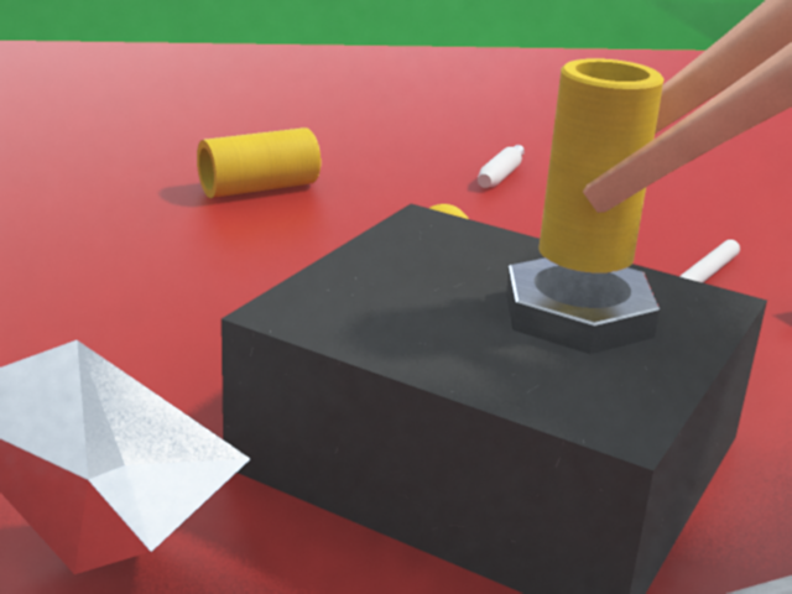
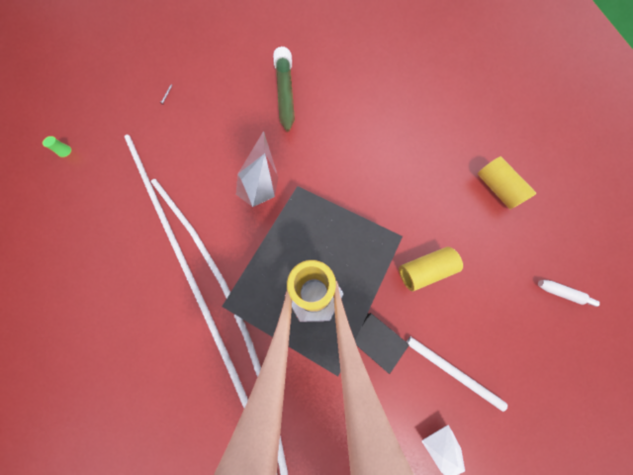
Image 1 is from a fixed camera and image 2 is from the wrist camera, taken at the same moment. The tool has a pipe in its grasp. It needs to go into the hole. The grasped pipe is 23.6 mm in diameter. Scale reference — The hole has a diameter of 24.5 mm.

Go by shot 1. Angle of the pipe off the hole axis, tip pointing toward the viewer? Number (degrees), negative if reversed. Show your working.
If it were straight, the pipe would be seen about 66° from end-on
It's seen about 67° from end-on
Its rear end leans 67 - 66 = 1° away from the viewer, so its tip points toward the viewer
Final answer: +1
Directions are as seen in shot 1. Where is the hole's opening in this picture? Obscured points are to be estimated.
(582, 285)
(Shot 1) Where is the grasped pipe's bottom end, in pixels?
(586, 252)
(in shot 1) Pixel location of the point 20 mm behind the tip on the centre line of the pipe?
(597, 177)
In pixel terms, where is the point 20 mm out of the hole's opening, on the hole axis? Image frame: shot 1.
(593, 212)
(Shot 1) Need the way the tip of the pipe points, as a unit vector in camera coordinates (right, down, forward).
[-0.06, 0.89, 0.45]
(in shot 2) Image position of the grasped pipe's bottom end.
(313, 292)
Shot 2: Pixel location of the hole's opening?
(314, 294)
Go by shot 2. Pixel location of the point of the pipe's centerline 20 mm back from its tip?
(313, 289)
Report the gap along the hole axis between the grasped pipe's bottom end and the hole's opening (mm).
9.1
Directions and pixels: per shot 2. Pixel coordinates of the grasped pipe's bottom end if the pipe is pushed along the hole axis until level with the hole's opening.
(314, 293)
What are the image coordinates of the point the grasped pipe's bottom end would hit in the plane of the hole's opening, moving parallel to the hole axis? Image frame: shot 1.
(581, 285)
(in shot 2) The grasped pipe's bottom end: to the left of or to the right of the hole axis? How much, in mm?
0.2 mm right
